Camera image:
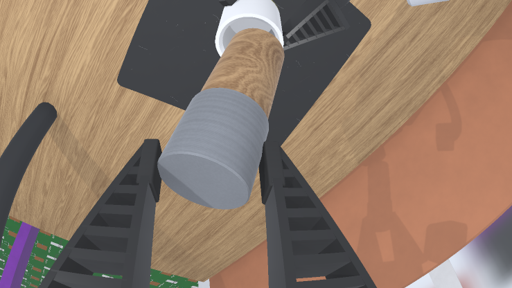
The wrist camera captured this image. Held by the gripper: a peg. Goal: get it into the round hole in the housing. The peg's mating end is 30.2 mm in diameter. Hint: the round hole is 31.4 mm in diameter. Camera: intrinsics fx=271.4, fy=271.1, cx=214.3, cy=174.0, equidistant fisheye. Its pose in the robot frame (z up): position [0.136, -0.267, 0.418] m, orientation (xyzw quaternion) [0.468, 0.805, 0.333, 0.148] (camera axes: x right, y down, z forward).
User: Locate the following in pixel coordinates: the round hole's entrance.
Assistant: x=249, y=43

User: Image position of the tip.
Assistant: x=256, y=53

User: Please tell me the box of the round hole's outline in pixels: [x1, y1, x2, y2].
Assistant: [222, 20, 276, 65]

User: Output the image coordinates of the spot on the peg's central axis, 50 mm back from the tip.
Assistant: x=230, y=114

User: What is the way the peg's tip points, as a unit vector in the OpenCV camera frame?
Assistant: [0.31, -0.80, 0.51]

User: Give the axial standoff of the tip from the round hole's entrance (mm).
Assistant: 14 mm

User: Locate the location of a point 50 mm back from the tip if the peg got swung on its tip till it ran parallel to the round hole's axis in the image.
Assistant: x=253, y=118

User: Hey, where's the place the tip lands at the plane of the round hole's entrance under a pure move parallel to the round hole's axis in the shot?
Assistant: x=256, y=40

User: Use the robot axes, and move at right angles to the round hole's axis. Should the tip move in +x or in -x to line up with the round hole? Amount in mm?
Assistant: +x, 4 mm

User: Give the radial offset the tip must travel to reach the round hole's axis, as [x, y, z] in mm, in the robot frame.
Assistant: [4.1, -2.0, -1.5]

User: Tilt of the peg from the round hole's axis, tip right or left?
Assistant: right

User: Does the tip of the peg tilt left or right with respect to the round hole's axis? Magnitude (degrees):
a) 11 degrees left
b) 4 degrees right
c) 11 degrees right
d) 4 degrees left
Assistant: c

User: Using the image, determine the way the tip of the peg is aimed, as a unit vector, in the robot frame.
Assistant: [-0.41, 0.20, -0.89]

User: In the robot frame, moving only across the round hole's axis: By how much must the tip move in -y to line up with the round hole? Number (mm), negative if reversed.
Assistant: +2

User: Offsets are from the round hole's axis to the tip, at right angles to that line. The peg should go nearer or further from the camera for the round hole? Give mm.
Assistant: Further, 3 mm.

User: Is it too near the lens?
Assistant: Yes

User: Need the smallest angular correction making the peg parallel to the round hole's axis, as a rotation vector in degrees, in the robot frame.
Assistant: [-9, -6, 3]
